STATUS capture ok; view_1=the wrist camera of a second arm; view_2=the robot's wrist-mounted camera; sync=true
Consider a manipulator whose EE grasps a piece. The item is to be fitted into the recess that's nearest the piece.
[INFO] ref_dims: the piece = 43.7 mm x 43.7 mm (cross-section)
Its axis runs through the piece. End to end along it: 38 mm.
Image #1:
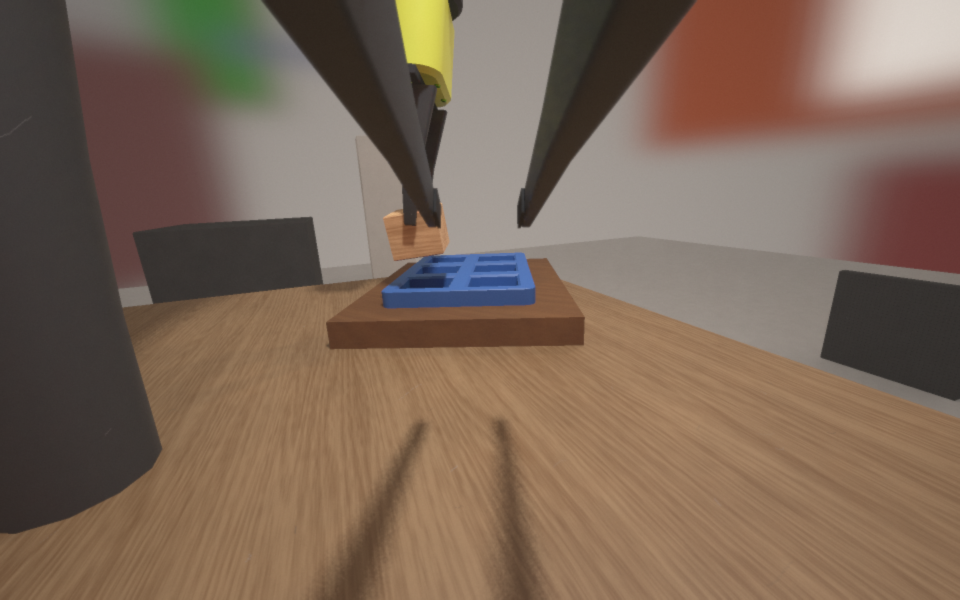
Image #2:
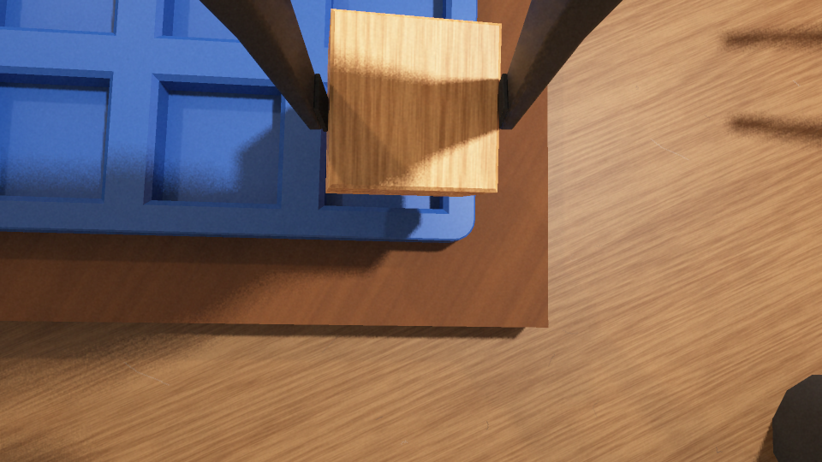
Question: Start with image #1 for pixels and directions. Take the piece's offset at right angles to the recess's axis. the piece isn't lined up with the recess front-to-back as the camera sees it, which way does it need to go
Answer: back, away from the camera
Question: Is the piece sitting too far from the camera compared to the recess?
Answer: No
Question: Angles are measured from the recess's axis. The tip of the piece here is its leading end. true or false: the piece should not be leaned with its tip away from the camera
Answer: true
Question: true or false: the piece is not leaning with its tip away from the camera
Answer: false
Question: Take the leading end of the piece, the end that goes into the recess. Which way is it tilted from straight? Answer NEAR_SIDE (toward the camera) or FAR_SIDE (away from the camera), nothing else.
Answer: FAR_SIDE
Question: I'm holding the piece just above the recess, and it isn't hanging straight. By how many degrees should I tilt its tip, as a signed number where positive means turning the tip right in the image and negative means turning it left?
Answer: -8°
